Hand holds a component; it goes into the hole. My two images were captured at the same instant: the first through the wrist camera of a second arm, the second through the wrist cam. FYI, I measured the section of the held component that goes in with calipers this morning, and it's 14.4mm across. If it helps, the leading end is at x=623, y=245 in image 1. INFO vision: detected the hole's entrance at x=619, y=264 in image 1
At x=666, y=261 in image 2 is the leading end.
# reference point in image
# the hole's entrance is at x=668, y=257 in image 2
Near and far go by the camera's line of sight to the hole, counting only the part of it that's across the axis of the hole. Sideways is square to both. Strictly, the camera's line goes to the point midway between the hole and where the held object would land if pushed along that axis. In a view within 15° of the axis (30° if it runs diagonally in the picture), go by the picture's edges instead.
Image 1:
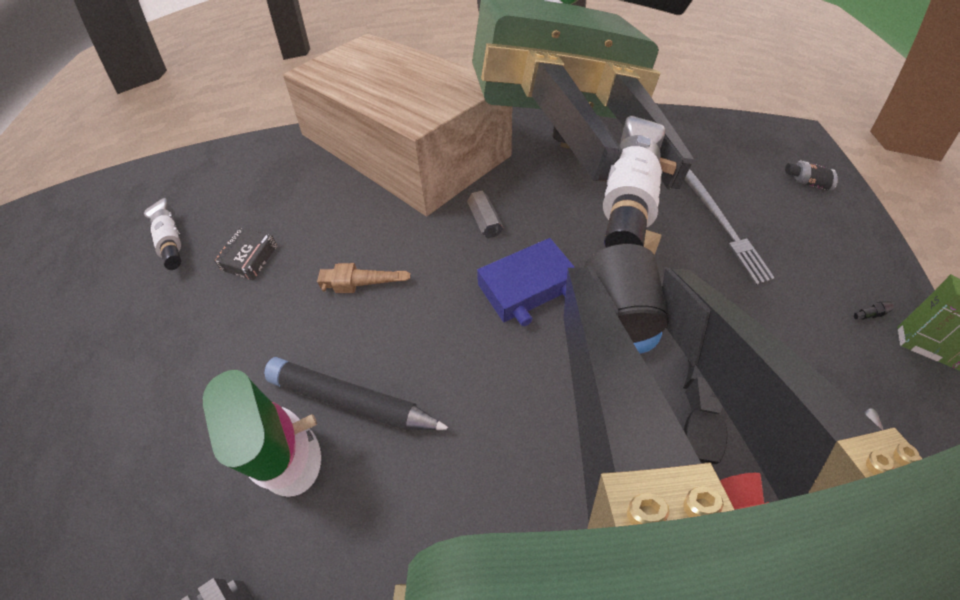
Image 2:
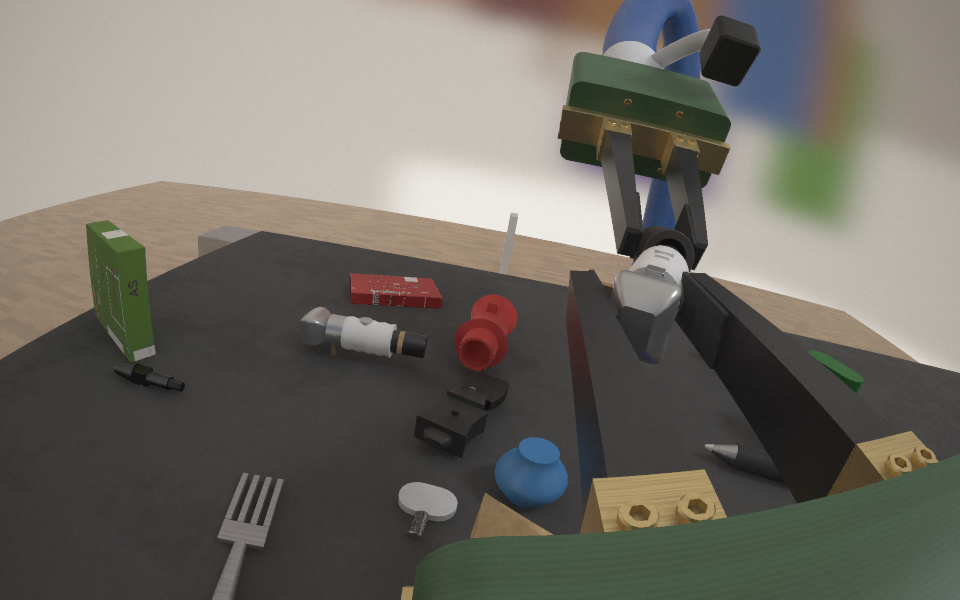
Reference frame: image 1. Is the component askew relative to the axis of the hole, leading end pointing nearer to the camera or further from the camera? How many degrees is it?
16 degrees nearer
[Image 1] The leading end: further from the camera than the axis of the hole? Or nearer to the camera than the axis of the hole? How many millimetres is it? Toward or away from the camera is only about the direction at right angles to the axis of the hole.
2.4 mm further
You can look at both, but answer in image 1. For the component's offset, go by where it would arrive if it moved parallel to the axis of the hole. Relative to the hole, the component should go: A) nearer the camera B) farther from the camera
A
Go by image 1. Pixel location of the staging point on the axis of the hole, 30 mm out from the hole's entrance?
x=606, y=197
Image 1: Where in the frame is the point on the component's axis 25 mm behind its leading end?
x=631, y=202
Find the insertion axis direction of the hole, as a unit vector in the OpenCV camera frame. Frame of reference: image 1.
[0.00, 0.88, -0.48]
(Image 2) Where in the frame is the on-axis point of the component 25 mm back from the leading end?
x=660, y=276
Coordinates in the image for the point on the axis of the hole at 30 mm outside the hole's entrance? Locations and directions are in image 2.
x=689, y=267
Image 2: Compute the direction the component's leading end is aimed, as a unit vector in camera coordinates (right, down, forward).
[0.47, -0.29, 0.83]
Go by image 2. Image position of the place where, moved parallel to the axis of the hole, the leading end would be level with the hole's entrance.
x=661, y=258
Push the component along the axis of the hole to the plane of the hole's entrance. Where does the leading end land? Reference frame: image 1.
x=628, y=267
